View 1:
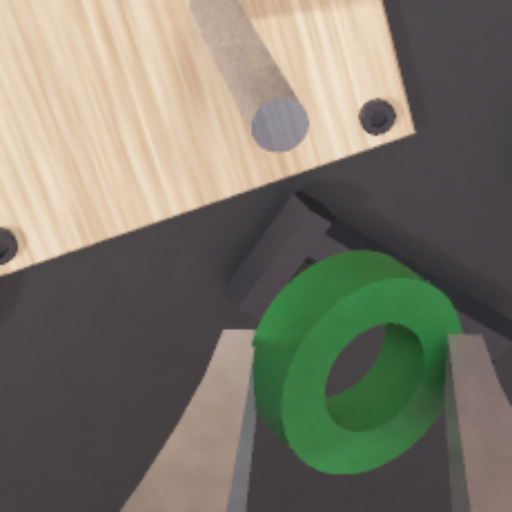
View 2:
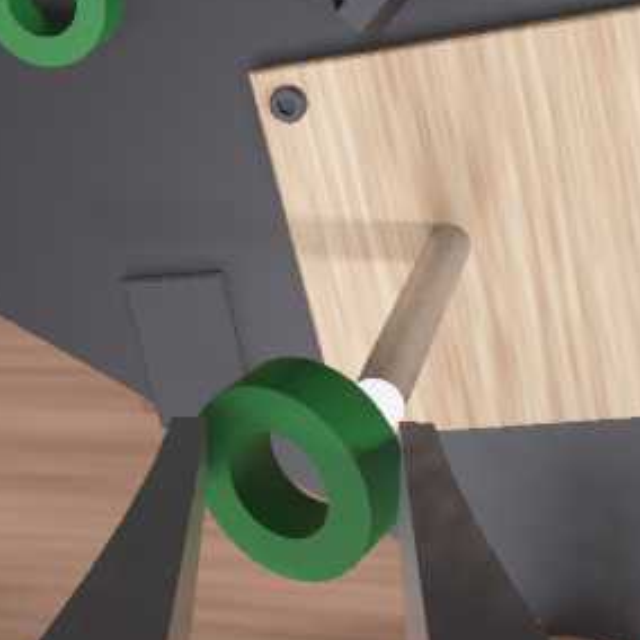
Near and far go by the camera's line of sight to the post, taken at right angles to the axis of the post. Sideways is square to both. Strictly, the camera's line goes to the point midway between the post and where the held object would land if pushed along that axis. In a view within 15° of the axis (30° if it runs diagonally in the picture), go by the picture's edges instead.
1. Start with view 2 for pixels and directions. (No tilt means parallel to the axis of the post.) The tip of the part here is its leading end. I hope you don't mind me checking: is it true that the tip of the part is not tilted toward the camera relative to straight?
No
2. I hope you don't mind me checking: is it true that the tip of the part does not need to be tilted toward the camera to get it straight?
Yes
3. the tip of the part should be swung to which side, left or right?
left
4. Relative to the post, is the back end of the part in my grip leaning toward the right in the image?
No
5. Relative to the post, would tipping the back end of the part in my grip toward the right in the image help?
Yes
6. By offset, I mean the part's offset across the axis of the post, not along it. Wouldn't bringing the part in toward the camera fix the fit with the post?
No
